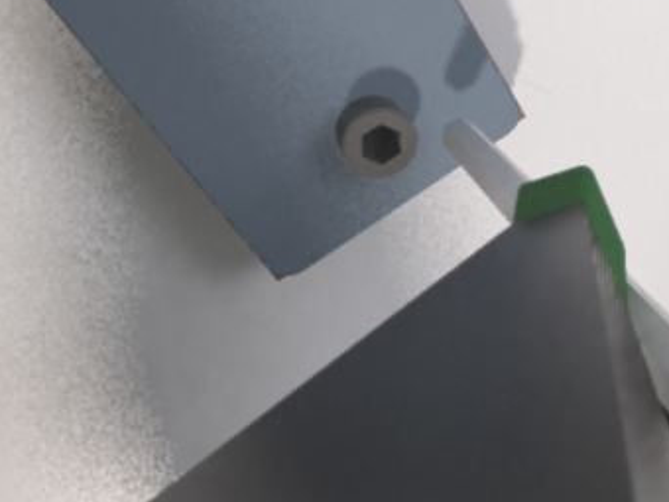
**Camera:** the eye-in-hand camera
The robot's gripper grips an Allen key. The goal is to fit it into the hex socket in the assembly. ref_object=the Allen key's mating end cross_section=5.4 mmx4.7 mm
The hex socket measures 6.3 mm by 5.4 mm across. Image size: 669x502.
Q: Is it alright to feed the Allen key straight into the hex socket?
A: No. Roll the Allen key 6° counterclockwise, as seen from its tail end. Move the Allen key 10.5 mm left and 0.9 mm toward the bottom of the picture. Then slide it straight in.

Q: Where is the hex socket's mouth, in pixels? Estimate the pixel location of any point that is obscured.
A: [381, 144]

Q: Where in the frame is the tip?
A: [458, 134]

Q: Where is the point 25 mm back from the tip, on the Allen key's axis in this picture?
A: [513, 192]

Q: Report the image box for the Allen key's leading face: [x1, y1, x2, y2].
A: [441, 117, 474, 150]

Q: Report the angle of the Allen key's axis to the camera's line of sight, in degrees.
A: 22°

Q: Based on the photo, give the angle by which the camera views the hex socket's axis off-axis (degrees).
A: 21°

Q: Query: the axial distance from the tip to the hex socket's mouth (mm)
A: 2.6 mm

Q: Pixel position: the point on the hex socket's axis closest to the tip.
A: [385, 150]

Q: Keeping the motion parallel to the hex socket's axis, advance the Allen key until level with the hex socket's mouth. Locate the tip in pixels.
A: [453, 128]
